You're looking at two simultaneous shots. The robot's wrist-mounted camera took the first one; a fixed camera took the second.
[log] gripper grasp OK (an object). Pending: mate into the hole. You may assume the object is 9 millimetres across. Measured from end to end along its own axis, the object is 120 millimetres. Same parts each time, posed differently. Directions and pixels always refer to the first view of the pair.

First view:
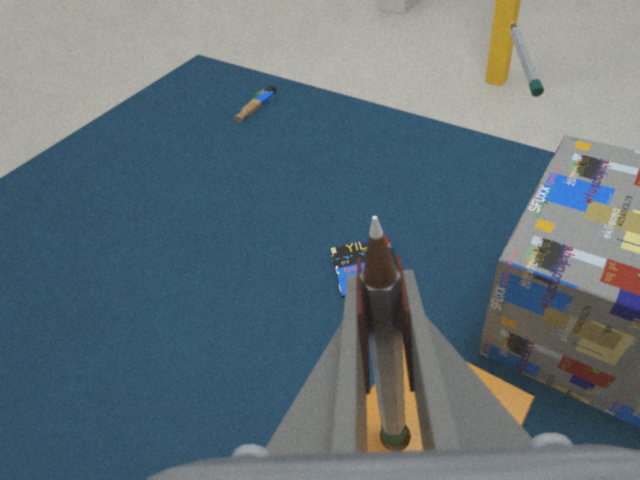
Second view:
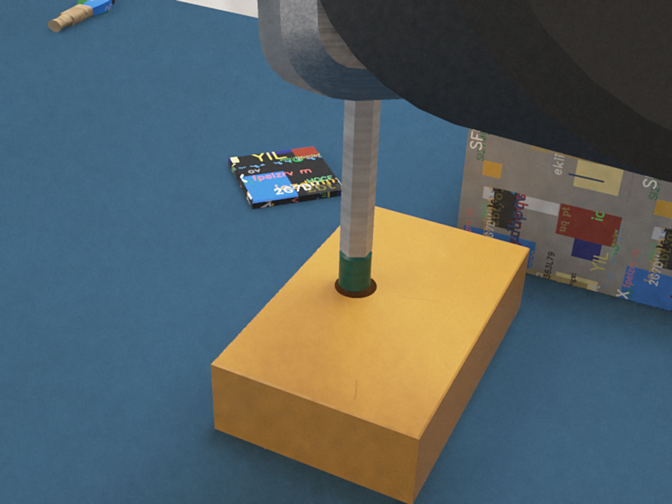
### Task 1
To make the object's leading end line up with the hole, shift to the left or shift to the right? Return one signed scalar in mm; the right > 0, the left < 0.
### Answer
0.4
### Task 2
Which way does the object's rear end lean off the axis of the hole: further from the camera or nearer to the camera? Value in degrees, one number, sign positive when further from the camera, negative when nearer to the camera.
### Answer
0.2
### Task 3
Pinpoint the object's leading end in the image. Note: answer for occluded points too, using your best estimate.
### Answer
(394, 435)
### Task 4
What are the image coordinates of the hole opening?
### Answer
(395, 435)
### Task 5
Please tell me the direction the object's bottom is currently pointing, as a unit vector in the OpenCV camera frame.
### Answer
[0.14, 0.66, 0.73]

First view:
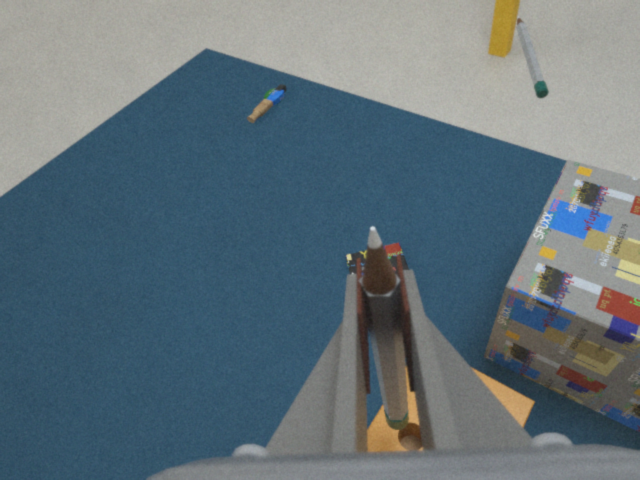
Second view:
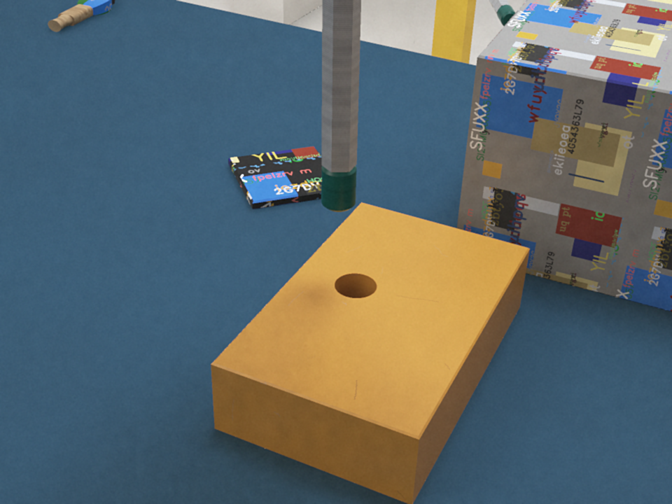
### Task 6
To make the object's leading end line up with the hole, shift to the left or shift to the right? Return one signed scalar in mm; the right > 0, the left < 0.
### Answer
5.6
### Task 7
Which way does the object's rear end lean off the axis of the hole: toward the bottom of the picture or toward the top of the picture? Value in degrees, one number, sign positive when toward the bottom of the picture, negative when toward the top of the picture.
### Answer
-0.2
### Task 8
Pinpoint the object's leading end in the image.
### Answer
(397, 418)
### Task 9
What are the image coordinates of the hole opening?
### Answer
(411, 436)
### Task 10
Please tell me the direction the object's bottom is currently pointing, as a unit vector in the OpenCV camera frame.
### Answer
[0.16, 0.61, 0.78]

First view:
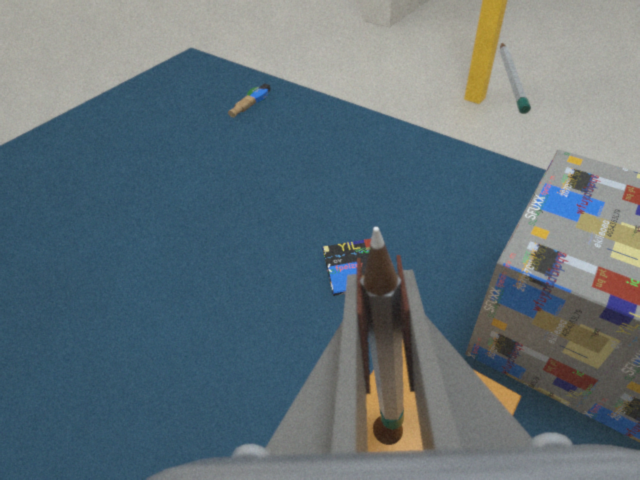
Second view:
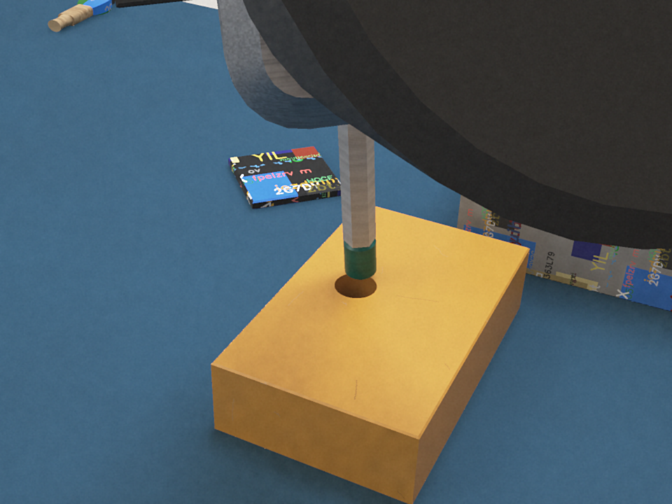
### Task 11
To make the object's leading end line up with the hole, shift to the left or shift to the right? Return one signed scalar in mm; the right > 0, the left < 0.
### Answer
-1.2
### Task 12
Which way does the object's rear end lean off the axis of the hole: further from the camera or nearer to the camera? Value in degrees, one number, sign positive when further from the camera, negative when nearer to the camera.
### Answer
-5.9
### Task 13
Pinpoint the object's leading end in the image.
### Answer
(392, 418)
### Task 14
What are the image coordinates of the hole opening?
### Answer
(387, 429)
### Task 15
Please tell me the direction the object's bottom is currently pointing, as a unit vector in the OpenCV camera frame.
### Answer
[0.14, 0.61, 0.78]

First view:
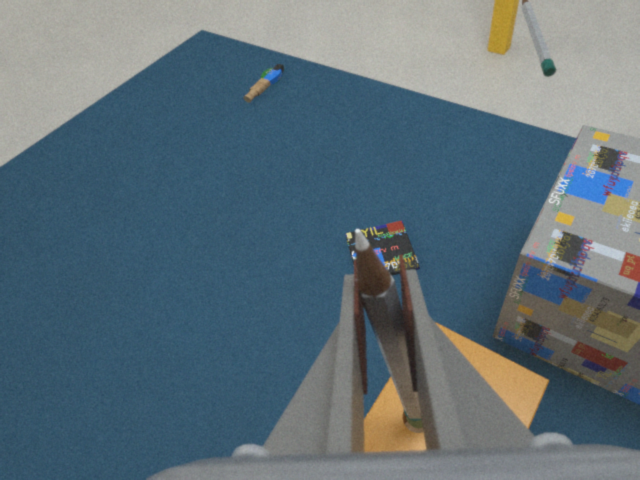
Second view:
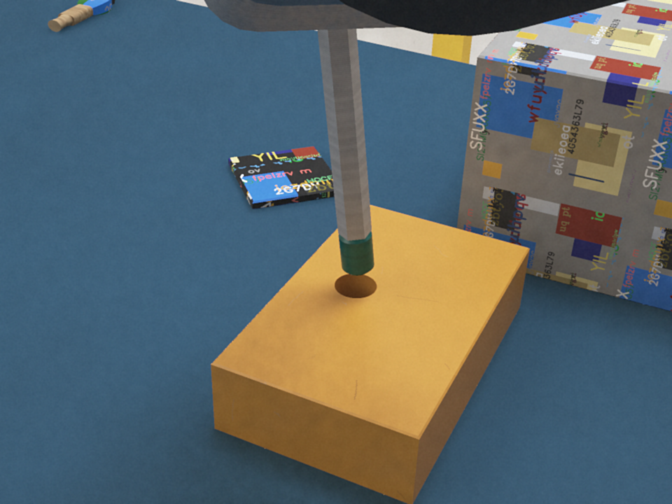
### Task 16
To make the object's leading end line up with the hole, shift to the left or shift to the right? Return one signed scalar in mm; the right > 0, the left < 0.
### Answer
-0.4
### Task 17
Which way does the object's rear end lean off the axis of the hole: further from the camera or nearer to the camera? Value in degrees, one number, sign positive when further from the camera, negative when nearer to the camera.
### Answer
-1.5
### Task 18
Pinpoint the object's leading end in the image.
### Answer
(418, 417)
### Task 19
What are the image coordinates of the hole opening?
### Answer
(417, 417)
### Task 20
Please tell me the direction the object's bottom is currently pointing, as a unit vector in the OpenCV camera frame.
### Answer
[0.25, 0.59, 0.76]

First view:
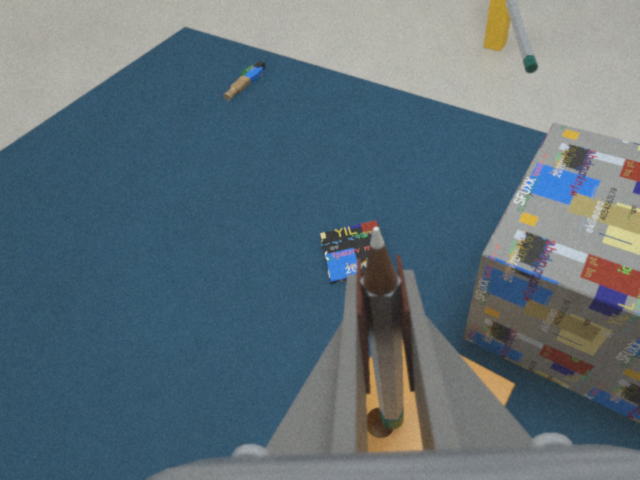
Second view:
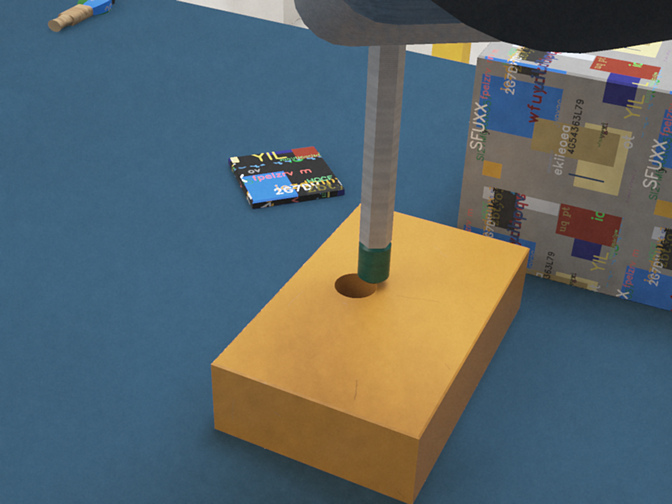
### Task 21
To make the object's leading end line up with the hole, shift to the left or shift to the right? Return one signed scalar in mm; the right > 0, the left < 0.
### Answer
-5.0
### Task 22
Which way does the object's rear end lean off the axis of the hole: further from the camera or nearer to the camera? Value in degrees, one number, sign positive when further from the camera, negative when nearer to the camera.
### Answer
0.0
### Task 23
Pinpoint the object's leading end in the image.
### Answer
(392, 418)
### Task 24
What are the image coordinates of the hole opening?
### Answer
(380, 422)
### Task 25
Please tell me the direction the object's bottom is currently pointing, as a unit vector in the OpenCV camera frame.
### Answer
[0.14, 0.61, 0.78]

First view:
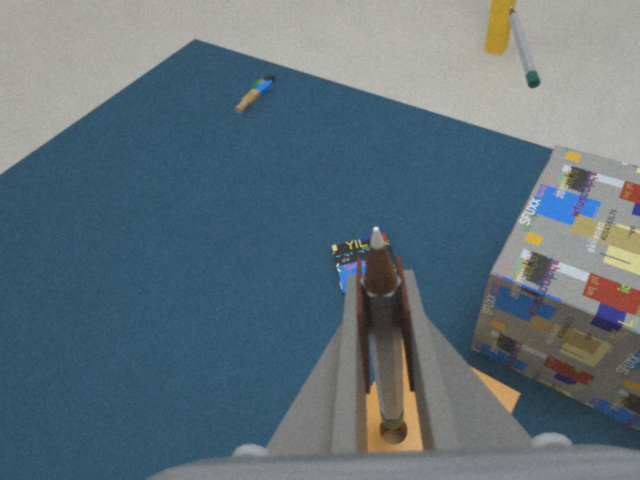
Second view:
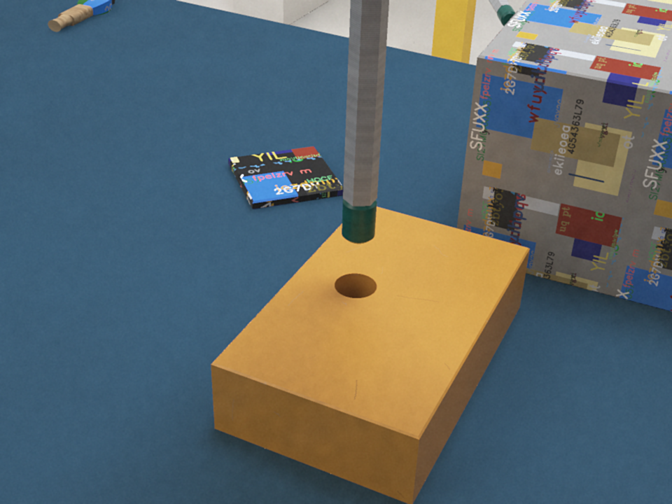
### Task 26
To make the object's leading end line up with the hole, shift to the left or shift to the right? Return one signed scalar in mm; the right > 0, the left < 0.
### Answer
0.0
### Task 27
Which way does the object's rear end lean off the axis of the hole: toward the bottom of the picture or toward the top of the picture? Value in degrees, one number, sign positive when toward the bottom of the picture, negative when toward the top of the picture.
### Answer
0.0
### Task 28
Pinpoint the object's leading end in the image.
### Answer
(392, 418)
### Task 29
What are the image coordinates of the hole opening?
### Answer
(393, 429)
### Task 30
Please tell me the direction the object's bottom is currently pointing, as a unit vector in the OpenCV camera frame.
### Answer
[0.14, 0.61, 0.78]
